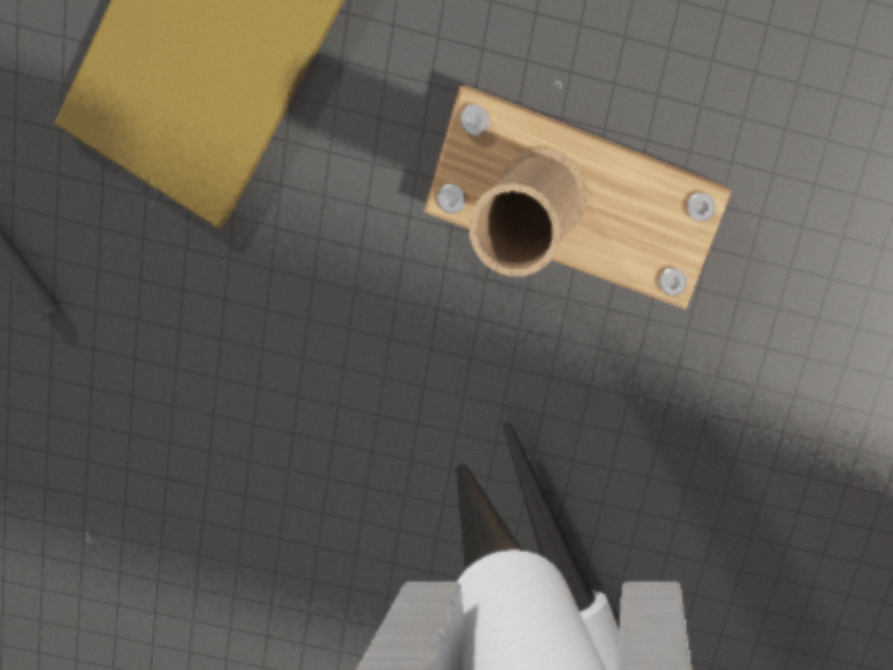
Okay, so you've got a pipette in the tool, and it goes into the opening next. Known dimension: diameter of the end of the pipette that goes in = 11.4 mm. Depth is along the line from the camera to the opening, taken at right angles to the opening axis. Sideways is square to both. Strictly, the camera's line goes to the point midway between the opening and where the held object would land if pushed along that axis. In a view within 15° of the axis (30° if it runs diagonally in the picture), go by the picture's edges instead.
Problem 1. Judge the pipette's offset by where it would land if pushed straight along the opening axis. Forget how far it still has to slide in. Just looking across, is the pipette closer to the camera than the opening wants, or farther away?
farther away
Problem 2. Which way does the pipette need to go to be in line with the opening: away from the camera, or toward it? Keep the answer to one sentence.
It needs to go toward the camera.
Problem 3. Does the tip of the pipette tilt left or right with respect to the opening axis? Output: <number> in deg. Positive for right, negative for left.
-14
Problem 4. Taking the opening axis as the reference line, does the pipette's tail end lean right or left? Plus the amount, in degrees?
Right, 14°
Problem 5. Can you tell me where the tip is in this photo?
x=462, y=469
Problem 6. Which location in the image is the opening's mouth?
x=514, y=230
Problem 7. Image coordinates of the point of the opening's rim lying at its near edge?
x=533, y=196
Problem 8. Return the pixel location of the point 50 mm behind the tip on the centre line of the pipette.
x=503, y=587
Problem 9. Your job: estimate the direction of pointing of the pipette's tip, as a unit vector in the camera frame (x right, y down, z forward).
[-0.28, -0.37, 0.89]
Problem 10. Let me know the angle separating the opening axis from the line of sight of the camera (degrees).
11°
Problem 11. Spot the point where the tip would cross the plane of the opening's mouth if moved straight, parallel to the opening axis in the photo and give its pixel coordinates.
x=479, y=433
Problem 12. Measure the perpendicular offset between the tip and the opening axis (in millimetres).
41.1 mm
